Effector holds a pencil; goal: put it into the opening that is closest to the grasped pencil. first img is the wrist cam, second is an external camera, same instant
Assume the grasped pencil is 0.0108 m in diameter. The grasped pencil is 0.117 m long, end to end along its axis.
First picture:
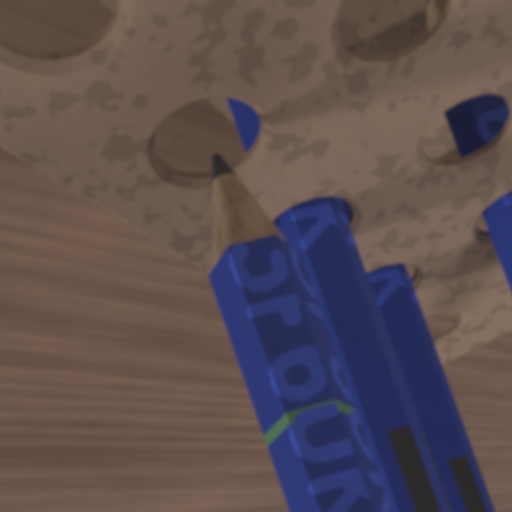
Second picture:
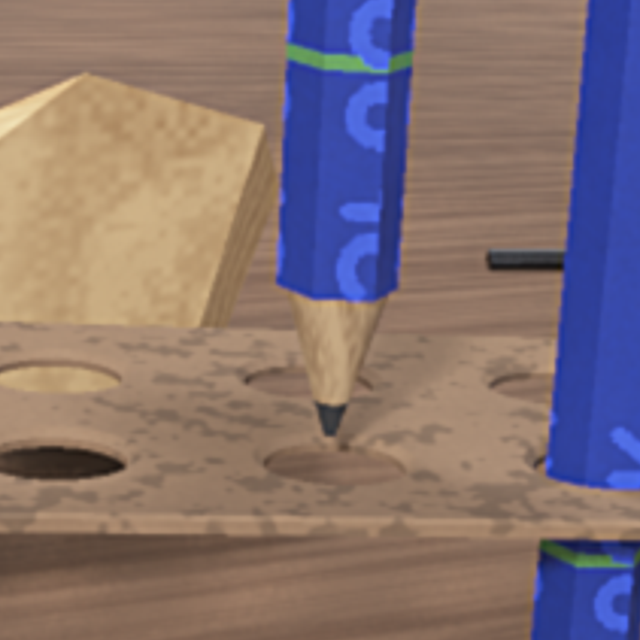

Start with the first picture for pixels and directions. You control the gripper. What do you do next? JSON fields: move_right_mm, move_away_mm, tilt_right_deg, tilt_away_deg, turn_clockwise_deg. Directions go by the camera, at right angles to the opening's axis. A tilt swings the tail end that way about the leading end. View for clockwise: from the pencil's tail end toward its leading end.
{"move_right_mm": -0.1, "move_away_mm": 0.7, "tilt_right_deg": 0, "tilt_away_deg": 0, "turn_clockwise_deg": 0}
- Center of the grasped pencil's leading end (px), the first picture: [216, 156]
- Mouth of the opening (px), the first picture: [211, 145]
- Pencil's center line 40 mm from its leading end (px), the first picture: [329, 478]
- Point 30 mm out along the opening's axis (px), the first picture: [293, 382]
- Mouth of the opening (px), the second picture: [335, 458]
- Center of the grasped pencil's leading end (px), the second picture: [329, 435]
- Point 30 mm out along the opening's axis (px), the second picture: [353, 126]
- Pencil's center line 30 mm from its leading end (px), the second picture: [347, 101]
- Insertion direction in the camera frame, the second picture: [-0.08, 0.92, 0.37]
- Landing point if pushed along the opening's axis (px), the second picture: [328, 456]
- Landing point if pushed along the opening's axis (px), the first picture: [211, 141]
